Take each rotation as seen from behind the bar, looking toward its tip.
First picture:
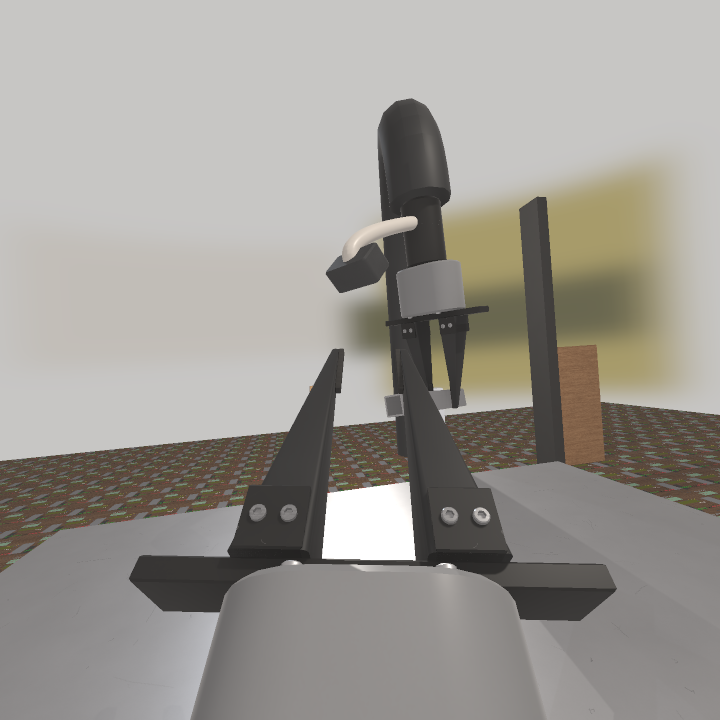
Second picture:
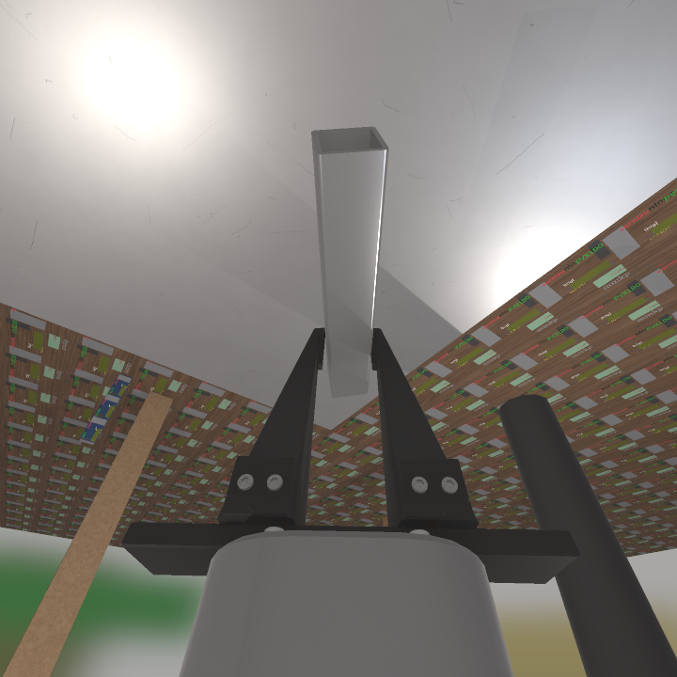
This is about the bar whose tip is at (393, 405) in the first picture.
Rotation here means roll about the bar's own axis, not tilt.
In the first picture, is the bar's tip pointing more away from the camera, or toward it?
toward
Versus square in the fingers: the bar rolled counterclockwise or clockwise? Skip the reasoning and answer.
clockwise
